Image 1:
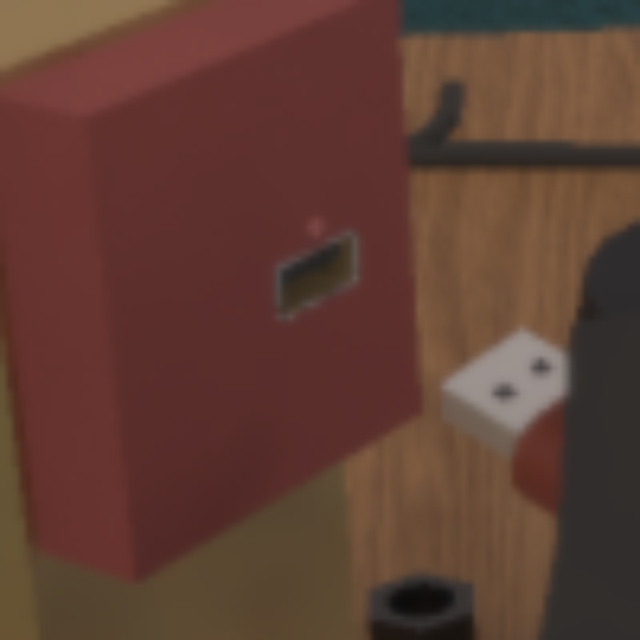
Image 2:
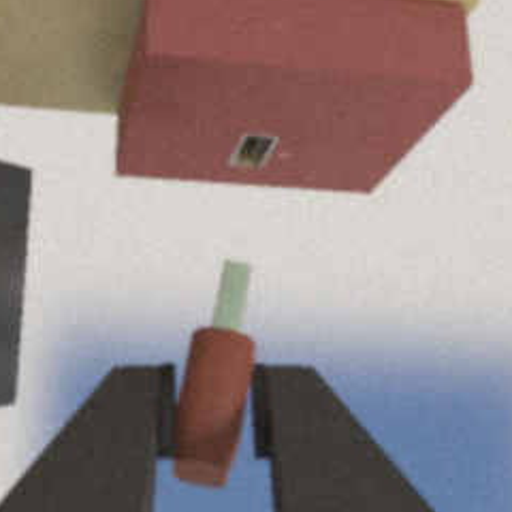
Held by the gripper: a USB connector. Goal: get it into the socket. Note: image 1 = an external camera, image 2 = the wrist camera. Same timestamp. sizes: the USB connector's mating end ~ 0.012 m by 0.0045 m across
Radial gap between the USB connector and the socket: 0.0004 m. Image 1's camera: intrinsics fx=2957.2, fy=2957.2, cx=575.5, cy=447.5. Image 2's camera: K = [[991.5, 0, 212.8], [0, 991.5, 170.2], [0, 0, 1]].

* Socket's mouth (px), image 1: (317, 274)
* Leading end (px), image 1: (480, 372)
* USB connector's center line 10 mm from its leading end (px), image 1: (555, 416)
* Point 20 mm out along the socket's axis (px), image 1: (470, 313)
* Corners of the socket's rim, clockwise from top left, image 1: (276, 271), (353, 232), (356, 277), (279, 318)
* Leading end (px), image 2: (237, 277)
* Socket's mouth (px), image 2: (253, 151)
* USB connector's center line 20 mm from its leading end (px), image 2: (214, 398)
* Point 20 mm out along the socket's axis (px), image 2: (254, 261)
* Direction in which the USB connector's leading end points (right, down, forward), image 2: [0.19, -0.84, 0.50]
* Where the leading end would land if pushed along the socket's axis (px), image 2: (236, 139)
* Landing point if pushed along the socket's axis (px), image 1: (293, 322)

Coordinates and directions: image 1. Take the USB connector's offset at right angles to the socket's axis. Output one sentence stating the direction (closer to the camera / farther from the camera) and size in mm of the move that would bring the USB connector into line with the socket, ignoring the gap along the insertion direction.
Move it 1.9 mm farther from the camera.

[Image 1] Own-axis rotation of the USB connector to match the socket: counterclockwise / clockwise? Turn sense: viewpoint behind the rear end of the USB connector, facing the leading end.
Clockwise

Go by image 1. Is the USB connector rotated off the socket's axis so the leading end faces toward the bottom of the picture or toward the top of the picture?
Up

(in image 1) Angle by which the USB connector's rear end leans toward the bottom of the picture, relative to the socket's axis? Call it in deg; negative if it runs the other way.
14
